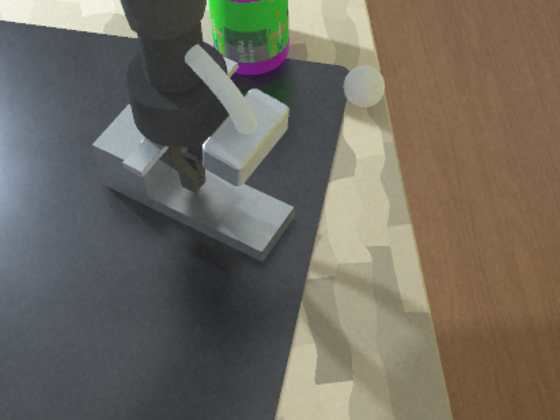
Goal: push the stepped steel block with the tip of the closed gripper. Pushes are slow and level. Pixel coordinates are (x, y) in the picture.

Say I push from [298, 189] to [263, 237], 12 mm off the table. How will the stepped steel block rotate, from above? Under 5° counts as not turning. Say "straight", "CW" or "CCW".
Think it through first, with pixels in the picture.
In the picture, it goes mostly down.
The center of mass is at [170, 175]. Projected to the push's height, it's at [171, 180].
The push's line passes right of the center of mass.
Pushing down, right of the center of mass, turns it clockwise.
Answer: CW
